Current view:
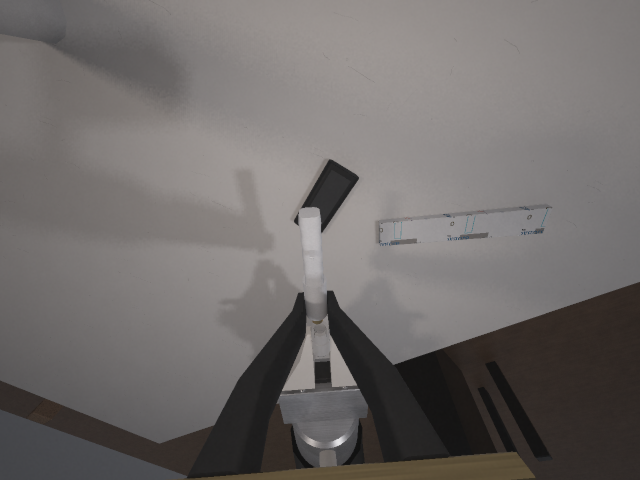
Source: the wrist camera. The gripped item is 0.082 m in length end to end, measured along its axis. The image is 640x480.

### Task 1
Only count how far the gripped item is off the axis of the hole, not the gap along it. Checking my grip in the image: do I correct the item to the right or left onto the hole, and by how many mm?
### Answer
Right, 1.3 mm
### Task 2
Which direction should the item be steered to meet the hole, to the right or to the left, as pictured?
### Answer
It should be steered to the right.
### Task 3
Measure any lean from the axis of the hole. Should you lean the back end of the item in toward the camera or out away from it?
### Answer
away
